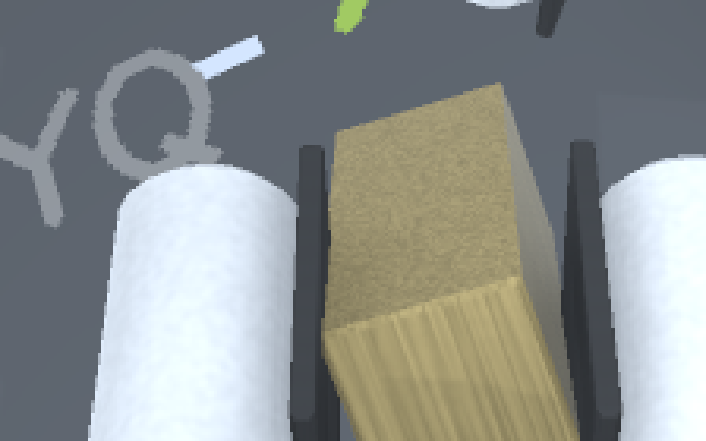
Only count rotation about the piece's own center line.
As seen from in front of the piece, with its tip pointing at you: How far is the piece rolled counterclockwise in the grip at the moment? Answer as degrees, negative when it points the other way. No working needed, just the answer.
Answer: -17

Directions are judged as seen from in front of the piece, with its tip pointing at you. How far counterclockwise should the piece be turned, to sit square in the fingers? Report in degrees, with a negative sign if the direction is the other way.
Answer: 17

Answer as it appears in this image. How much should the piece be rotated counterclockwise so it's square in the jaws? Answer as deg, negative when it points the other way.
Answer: -17

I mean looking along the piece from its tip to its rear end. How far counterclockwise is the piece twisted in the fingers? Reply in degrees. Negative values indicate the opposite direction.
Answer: -17
